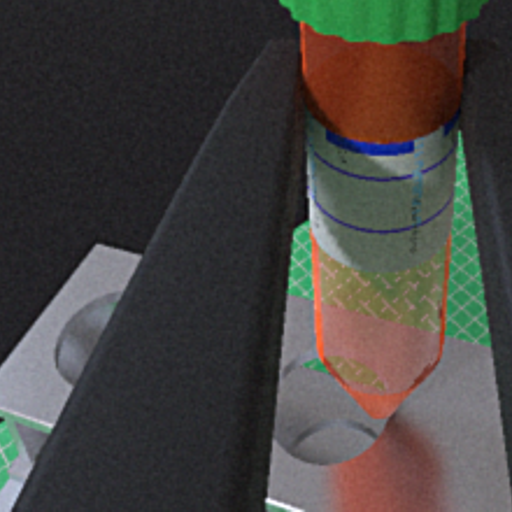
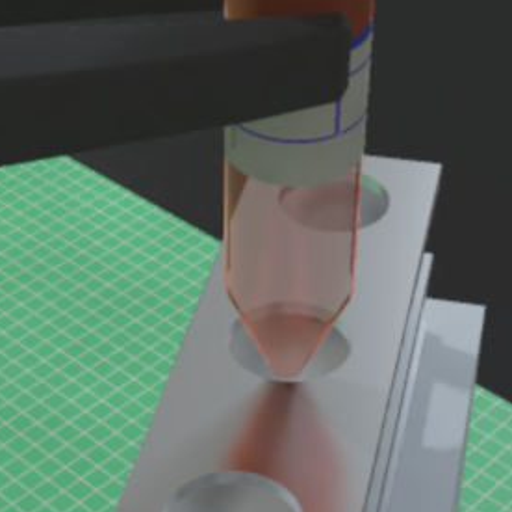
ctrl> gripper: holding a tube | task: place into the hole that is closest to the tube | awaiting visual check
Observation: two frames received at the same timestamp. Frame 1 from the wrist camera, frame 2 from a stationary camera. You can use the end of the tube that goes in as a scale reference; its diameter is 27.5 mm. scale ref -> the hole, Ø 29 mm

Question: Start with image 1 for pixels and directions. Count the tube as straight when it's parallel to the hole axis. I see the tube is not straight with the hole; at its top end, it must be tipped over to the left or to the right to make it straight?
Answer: It must be tipped to the left.

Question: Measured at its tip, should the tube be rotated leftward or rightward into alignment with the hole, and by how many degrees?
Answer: Rightward, 2°

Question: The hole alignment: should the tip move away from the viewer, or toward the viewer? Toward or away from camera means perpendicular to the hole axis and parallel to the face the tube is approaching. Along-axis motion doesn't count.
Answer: away

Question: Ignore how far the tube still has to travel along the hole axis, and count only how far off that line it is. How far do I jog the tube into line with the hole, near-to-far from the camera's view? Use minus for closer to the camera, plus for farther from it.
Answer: +3.4 mm

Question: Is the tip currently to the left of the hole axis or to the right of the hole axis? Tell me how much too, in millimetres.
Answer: right, 11.7 mm

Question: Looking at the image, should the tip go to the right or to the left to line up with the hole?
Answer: left
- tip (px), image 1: [379, 404]
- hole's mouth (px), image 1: [328, 402]
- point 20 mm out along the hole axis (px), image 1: [322, 347]
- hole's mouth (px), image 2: [289, 340]
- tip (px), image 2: [286, 368]
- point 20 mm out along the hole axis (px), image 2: [291, 271]
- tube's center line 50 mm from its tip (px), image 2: [292, 188]
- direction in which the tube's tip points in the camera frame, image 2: [0.03, 0.76, 0.65]
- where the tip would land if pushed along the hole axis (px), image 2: [286, 375]
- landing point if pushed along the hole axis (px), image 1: [379, 410]
